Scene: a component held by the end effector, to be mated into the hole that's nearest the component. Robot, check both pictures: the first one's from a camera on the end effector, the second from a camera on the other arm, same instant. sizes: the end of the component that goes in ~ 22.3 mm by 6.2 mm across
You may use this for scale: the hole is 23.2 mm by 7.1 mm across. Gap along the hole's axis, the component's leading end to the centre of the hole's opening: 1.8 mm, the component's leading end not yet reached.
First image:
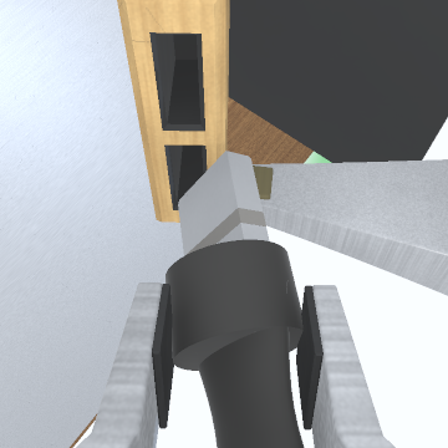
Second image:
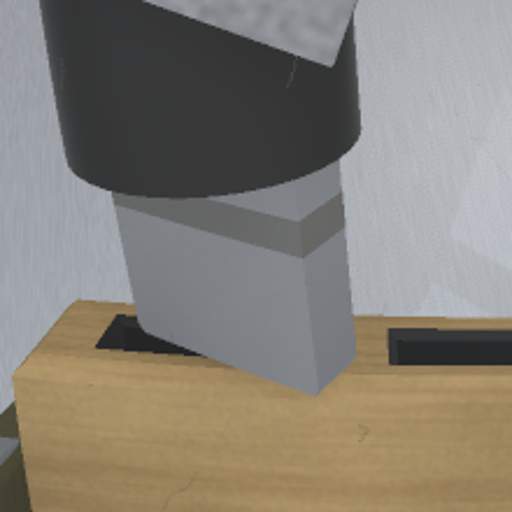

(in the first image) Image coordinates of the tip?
[212, 178]
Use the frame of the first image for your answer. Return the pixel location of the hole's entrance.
[188, 180]
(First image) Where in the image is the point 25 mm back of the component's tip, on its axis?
[229, 282]
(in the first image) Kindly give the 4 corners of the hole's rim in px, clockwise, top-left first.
[169, 147], [201, 148], [204, 208], [176, 207]
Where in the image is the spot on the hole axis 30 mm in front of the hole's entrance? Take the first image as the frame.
[178, 300]
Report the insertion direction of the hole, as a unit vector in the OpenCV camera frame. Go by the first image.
[0.01, -0.76, 0.65]
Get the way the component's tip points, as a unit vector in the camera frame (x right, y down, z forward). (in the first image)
[-0.17, -0.80, 0.57]
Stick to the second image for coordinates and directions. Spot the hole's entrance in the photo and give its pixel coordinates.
[222, 338]
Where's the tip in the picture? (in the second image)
[243, 347]
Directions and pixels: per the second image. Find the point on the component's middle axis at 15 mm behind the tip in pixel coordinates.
[221, 209]
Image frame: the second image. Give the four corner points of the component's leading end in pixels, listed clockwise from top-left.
[145, 332], [183, 305], [351, 362], [315, 396]
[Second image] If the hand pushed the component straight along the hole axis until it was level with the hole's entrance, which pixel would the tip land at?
[243, 364]
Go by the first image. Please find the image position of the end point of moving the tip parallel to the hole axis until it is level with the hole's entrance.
[212, 172]
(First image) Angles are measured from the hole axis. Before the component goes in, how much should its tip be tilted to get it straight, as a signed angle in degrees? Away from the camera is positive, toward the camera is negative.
+5°
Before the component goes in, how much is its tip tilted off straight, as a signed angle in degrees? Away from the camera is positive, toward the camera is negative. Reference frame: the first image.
-5°
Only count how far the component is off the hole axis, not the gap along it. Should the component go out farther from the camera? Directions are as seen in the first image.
Yes
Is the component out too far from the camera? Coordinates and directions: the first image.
No
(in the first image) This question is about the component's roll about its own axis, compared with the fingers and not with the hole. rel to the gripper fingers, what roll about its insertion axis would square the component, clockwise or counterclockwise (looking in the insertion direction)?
counterclockwise
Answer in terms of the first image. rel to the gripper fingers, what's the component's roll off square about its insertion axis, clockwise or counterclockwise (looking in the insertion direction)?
clockwise
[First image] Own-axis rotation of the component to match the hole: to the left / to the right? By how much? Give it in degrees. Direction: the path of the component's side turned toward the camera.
32° left
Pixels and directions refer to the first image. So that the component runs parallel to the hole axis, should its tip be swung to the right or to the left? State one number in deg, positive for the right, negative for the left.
10
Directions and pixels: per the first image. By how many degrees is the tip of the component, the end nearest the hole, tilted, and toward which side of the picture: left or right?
10° to the left
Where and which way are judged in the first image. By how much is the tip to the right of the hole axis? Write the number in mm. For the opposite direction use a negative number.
6
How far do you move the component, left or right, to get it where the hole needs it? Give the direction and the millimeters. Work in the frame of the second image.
2 mm left
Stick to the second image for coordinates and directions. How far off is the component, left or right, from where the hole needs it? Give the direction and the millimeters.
2 mm right
